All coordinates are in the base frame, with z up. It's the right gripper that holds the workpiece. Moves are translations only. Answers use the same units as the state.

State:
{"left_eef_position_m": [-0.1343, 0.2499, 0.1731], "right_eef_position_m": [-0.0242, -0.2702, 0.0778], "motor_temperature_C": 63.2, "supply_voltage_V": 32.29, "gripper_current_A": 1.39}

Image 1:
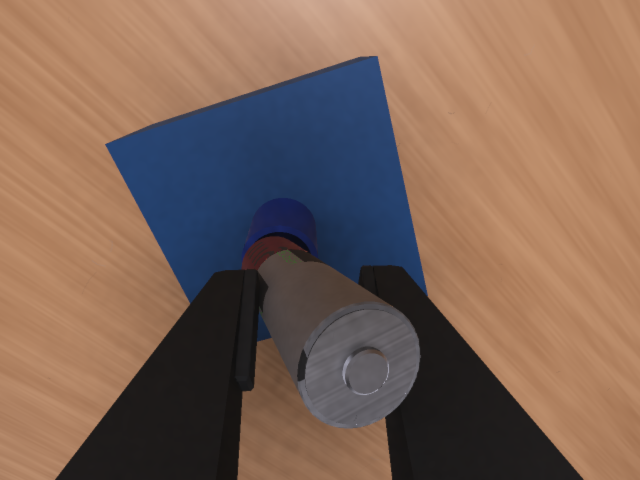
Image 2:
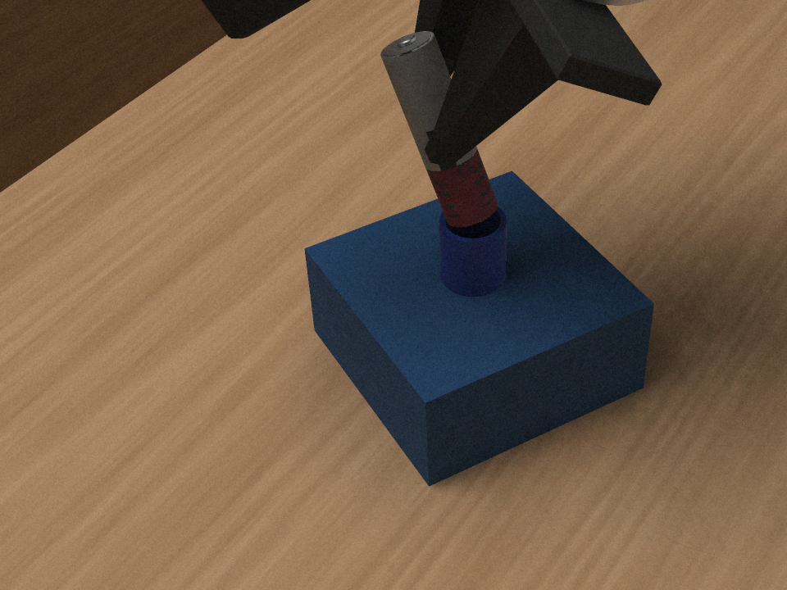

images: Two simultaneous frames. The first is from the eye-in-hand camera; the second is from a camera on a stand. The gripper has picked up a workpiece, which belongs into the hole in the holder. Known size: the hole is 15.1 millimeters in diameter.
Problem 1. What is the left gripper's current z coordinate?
0.1731 m
